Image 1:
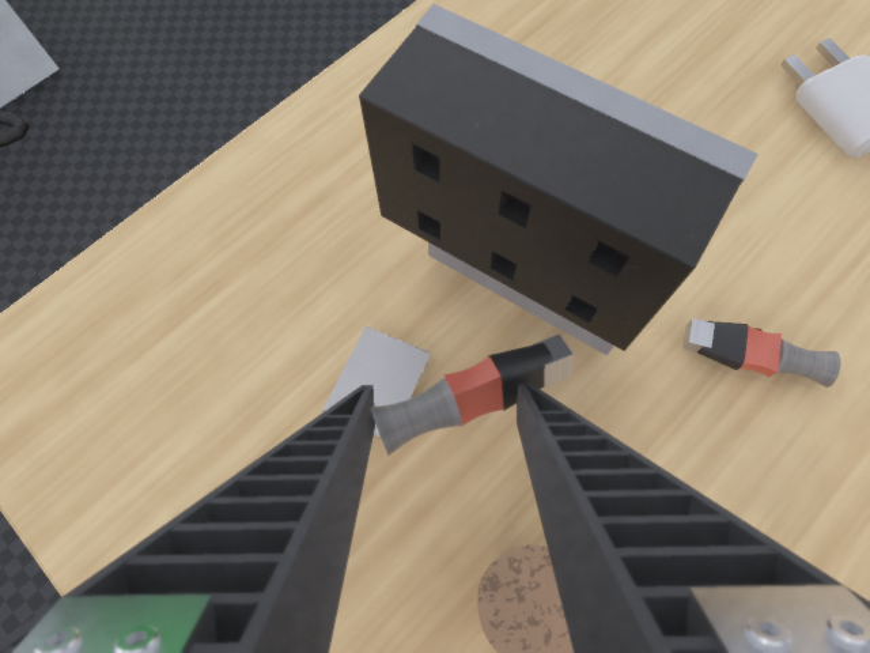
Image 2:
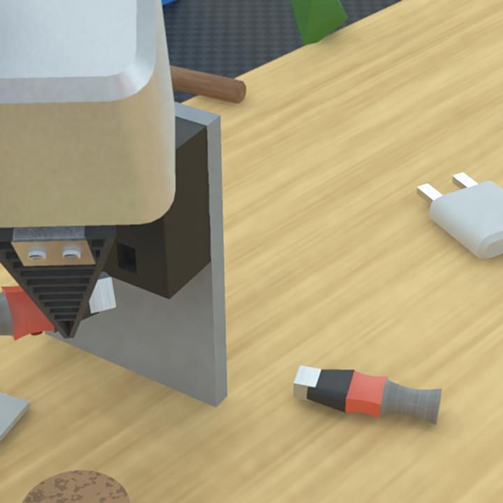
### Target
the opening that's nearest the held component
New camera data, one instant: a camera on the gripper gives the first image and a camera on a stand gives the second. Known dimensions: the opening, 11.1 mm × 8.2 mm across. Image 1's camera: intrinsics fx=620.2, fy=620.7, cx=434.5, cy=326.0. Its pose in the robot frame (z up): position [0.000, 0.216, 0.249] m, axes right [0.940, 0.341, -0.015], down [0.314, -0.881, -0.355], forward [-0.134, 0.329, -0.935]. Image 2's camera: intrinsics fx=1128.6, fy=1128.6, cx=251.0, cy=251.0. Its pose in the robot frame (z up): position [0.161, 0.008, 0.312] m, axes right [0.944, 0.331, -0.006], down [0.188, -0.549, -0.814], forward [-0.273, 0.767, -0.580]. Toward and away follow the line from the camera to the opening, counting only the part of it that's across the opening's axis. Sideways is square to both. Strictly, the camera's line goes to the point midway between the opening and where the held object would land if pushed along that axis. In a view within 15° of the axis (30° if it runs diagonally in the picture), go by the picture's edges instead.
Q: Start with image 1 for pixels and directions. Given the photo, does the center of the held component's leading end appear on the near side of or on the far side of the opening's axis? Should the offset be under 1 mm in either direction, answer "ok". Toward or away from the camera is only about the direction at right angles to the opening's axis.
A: far side

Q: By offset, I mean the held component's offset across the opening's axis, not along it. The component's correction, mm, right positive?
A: -2.9 mm

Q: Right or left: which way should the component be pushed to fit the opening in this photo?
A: It should be pushed to the left.

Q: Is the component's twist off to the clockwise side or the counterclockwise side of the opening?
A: counterclockwise

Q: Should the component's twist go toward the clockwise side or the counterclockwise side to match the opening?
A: clockwise

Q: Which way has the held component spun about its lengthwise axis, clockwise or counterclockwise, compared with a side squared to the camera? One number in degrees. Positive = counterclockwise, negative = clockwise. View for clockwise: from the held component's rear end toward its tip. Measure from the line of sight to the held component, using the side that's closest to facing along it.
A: 32

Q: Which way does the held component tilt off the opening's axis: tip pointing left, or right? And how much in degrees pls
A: right, 35°
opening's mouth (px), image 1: (580, 309)
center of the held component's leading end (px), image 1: (565, 355)
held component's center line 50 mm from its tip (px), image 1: (402, 421)
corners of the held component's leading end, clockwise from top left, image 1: (559, 334), (573, 354), (571, 375), (558, 356)
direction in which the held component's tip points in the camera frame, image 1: [0.92, -0.36, 0.14]
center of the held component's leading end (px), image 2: (110, 289)
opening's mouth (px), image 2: (126, 258)
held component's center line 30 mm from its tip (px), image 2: (23, 309)
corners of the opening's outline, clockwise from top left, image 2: (115, 241), (135, 248), (137, 274), (118, 267)
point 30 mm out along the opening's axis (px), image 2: (71, 303)
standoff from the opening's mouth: 13.1 mm
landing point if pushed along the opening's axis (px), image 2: (133, 269)
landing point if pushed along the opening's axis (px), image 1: (587, 318)

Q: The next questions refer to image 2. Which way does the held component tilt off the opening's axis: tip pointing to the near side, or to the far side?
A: near side

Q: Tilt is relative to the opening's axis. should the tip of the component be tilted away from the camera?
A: yes
